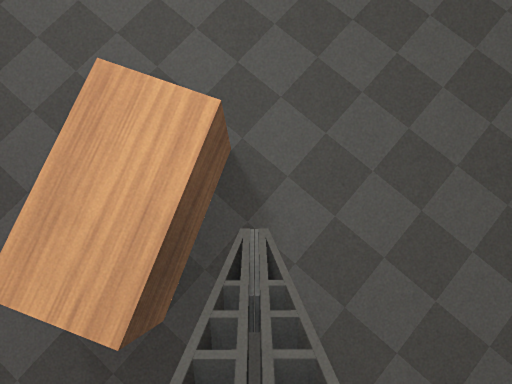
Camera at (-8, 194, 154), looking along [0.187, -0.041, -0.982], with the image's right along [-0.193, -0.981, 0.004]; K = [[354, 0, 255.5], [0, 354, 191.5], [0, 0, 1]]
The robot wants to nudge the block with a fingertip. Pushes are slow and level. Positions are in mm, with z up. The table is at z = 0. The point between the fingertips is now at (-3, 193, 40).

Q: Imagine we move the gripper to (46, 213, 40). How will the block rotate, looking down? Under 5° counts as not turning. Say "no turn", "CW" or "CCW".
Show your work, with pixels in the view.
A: The push goes from (254, 244) to (169, 115).
In the view, it goes mostly up.
The center of mass is at (134, 205). Projected to the push's height, it's at (118, 198).
The push's line passes right of the center of mass.
Pushing up, right of the center of mass, turns it counterclockwise.
Answer: CCW

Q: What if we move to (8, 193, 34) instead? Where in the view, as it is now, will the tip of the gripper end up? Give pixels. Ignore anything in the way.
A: (248, 214)

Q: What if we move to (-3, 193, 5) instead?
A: (254, 248)

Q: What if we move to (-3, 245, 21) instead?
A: (115, 274)

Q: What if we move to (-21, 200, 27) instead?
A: (244, 302)

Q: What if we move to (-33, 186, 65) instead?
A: (310, 362)
